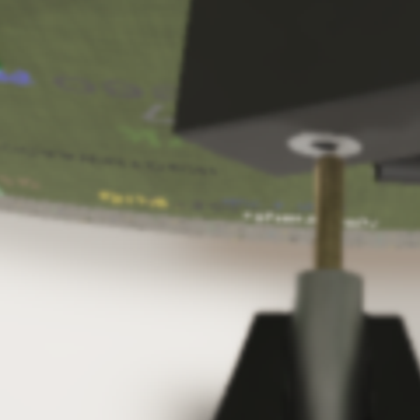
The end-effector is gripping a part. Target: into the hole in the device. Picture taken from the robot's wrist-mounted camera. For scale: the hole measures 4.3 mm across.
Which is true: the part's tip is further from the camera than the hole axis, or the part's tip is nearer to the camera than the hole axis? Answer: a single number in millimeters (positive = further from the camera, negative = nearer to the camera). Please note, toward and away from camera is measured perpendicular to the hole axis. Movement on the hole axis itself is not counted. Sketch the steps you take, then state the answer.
Leading end at (330, 156), hole at (324, 145)
Gap along the axis ≈ 1.9 mm
Pushed straight in, it lands at (330, 143)
Its miss has a component of 2.1 px nearer to the camera
Scale that way ≈ 2.08 px/mm
Offset = 2.1 / 2.08 = 1.0 mm
So: -1.0
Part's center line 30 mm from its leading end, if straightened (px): (321, 366)
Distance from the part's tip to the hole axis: 1.4 mm
